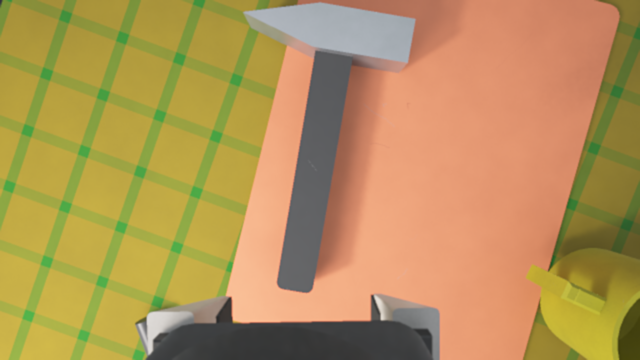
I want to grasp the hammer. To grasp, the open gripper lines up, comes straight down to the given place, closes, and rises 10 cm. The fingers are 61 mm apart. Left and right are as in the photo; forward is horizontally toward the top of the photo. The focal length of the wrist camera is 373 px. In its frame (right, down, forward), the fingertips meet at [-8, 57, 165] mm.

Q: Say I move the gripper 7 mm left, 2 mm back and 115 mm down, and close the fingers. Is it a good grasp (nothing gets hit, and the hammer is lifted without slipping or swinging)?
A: No.

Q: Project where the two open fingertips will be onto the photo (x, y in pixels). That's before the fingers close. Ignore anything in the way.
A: [259, 252] and [340, 251]
